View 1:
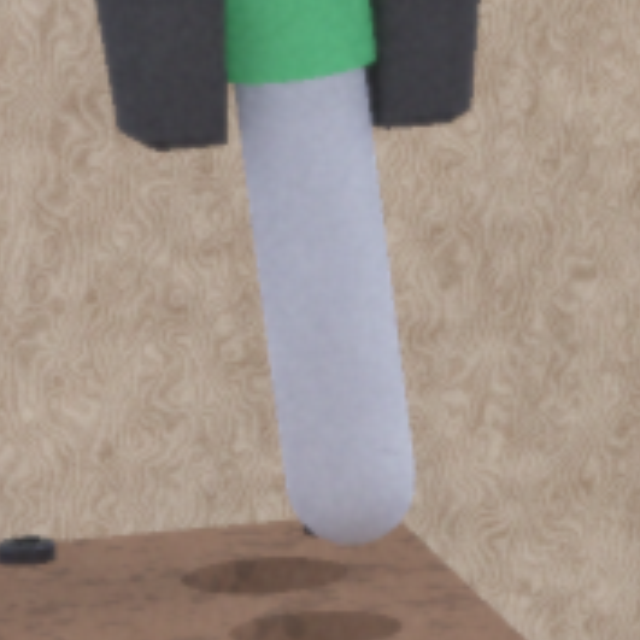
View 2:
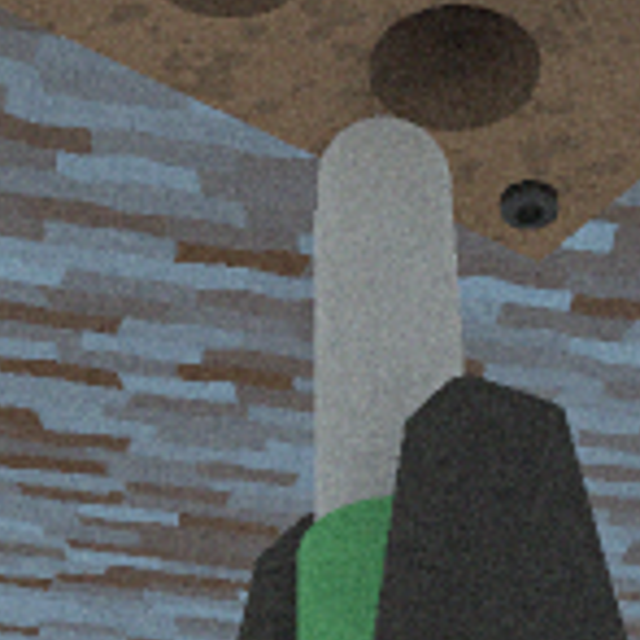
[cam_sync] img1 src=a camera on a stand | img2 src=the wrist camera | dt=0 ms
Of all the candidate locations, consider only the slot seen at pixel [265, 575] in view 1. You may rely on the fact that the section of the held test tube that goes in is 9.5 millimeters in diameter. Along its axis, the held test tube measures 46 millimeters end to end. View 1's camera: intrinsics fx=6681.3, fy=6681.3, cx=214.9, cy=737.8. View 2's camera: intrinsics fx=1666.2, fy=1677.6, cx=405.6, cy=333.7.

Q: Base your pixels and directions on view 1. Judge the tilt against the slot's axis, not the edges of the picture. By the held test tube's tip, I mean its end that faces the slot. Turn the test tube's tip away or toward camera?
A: toward
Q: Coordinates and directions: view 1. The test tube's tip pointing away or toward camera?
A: away
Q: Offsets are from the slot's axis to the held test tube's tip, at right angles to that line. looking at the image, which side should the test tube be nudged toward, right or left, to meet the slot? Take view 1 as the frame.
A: left
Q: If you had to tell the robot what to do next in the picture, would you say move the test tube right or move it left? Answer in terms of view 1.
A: I'd say move it left.
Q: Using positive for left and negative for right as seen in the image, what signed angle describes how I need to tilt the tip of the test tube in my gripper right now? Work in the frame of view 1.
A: 4°
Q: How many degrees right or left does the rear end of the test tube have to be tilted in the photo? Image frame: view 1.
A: 4° right.
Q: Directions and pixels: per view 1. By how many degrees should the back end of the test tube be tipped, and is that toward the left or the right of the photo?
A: 4°, toward the right.
